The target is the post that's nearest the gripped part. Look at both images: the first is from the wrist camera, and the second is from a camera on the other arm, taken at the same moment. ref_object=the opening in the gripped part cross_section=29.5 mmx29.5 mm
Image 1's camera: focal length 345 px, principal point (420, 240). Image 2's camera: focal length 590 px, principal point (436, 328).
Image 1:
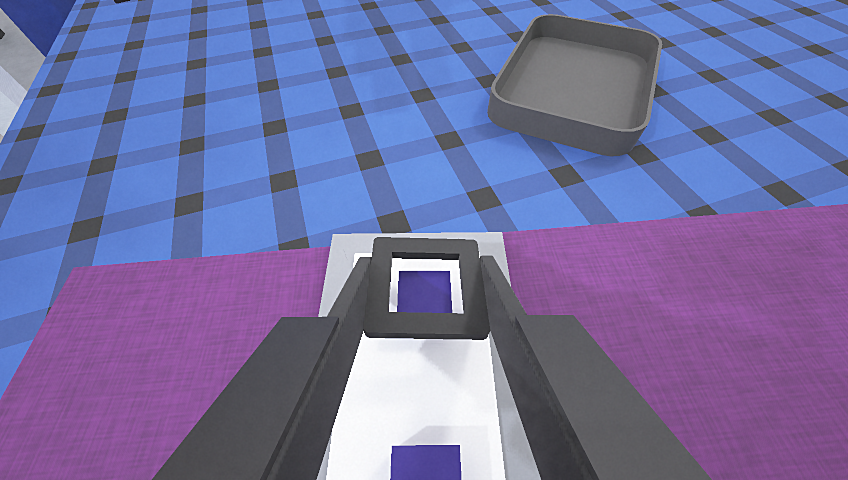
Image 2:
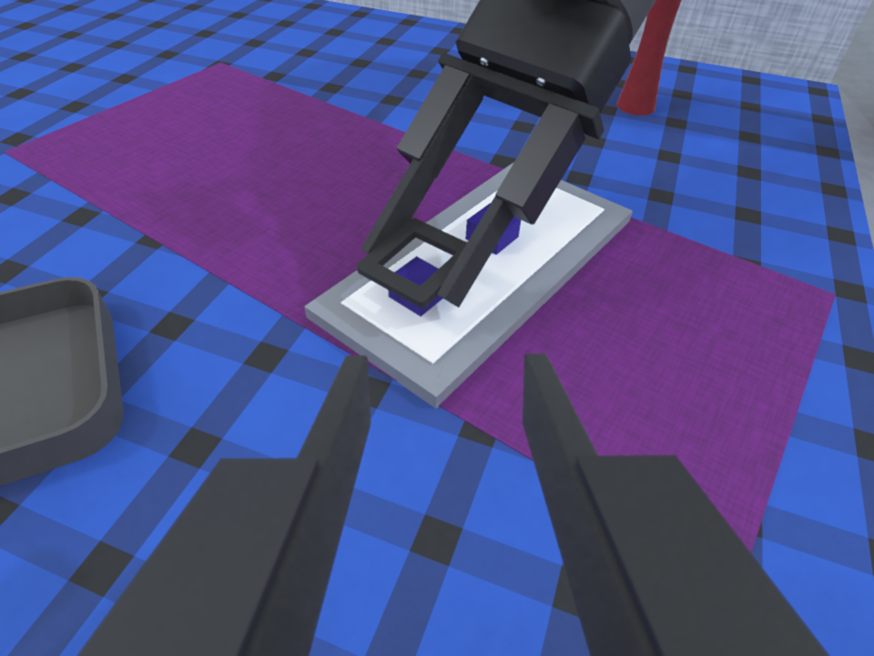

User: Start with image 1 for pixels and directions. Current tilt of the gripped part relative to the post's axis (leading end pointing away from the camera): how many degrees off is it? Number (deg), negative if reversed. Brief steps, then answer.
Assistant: Leading end at (425, 286)
10 mm back along its center line: (427, 272)
If it were straight, that would be at (425, 275)
The difference has a component of 2.9 px away from the camera
At about 2.23 px/mm, that's 2.9 / 2.23 = 1.3 mm
Its back end leans asin(1.3 / 10) = 7° that way, so its leading end points towards the camera
So: -7
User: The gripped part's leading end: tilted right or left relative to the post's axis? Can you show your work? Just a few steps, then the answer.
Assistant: Leading end at (425, 286)
10 mm back along its center line: (427, 272)
If it were straight, that would be at (425, 275)
The difference has a component of 1.6 px right
At about 2.54 px/mm, that's 1.6 / 2.54 = 0.6 mm
Its back end leans asin(0.6 / 10) = 3° that way, so its leading end points left
So: left
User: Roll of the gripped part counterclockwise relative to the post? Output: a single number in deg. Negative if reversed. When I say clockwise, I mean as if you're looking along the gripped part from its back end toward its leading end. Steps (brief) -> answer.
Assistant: Across its leading end, its midline runs from (369, 285) to (481, 288)
Matched to the post, that would run from (369, 285) to (481, 288)
So it's rolled about 0°
So: 0
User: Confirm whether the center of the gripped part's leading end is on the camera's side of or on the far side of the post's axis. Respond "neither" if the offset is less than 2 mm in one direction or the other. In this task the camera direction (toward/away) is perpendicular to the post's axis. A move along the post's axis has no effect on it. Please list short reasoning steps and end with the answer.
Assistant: Image 1: leading end at (425, 286), post at (424, 293)
Image 2: leading end at (418, 263), post at (418, 275)
Let g be the gap along the axis, d the offset away from image 1's camera, and s the offset to the right in image 1
s ≈ 0.6 mm
In image 1 it looks 2.9 mm out along the axis: 0.43 g + 0.9 d = 2.9
In image 2 it looks 6.3 mm out along the axis: 0.75 g - 0.5 d + 0.43 s = 6.3
Solving: g = 7.7 mm, d = -0.5 mm
So: neither
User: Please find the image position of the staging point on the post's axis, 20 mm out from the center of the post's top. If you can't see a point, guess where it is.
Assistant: (424, 271)
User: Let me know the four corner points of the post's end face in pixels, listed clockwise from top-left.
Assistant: (398, 270), (450, 270), (452, 319), (396, 319)
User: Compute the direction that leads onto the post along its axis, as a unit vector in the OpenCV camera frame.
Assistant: [0.02, 0.56, 0.83]
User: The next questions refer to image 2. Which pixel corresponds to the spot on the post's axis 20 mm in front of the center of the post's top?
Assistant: (418, 246)
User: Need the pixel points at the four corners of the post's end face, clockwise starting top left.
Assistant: (387, 277), (416, 255), (449, 274), (420, 297)
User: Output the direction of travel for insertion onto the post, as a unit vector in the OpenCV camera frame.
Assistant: [-0.03, 0.69, 0.72]
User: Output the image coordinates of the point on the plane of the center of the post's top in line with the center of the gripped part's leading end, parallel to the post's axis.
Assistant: (418, 274)
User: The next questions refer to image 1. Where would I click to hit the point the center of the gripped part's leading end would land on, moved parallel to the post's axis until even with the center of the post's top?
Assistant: (426, 294)
